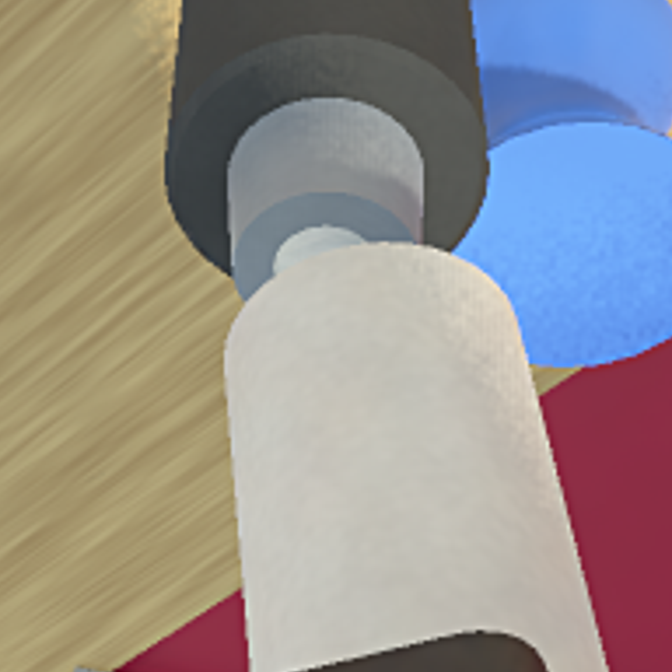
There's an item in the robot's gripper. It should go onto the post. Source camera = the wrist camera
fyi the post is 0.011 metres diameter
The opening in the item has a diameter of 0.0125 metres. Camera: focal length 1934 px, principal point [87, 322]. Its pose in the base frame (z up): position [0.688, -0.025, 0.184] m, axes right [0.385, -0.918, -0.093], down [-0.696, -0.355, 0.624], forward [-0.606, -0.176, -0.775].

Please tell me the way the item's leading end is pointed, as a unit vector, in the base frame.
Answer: [0.01, 0.11, -0.99]
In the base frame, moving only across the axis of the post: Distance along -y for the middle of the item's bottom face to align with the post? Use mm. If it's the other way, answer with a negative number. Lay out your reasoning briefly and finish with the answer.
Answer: Move right ≈ -2.2 mm, along [0.47, -0.88, 0.00]
Move to the far side ≈ 1.8 mm, along [-0.88, -0.47, 0.00]
y: -2.2 × -0.88 + 1.8 × -0.47 = 1.1 mm
Answer: -1.1
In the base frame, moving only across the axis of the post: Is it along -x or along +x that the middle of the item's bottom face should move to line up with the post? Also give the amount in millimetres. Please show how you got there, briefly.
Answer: Move right ≈ -2.2 mm, along [0.47, -0.88, 0.00]
Move to the far side ≈ 1.8 mm, along [-0.88, -0.47, 0.00]
x: -2.2 × 0.47 + 1.8 × -0.88 = -2.6 mm
Answer: 2.6 mm -x
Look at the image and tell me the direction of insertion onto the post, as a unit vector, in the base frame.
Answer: [0.00, 0.00, -1.00]
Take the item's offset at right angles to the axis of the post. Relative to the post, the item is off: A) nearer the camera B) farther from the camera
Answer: A
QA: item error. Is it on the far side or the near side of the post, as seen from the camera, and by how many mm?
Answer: Near side, 1.8 mm
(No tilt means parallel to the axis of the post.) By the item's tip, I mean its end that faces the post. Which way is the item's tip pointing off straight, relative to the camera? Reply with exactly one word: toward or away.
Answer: toward
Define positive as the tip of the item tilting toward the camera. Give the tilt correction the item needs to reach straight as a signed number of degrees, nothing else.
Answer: -3
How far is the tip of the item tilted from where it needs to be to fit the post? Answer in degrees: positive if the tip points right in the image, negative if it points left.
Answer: -5°
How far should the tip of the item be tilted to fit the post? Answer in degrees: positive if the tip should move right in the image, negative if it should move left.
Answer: +5°
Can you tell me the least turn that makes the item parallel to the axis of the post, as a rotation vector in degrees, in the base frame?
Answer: [-6, 0, 0]
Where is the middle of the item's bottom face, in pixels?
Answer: [370, 351]
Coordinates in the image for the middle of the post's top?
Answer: [325, 333]
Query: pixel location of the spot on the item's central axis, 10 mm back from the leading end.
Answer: [395, 503]
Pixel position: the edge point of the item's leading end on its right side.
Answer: [517, 340]
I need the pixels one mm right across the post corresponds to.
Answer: 19.8
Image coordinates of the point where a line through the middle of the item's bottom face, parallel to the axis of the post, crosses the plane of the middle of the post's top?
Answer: [368, 304]
